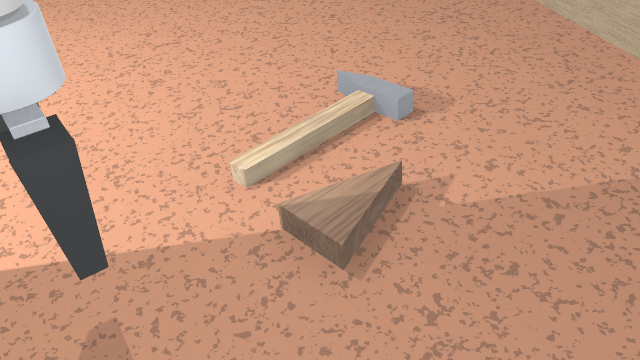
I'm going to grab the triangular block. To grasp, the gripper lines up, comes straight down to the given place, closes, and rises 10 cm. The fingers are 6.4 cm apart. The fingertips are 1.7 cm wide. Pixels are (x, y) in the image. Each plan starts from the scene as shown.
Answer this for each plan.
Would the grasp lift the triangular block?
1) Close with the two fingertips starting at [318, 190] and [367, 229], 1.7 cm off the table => Yes
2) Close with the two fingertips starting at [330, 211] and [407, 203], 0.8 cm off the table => No
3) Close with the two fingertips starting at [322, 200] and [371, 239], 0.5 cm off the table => Yes
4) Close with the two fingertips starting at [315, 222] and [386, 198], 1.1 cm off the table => No
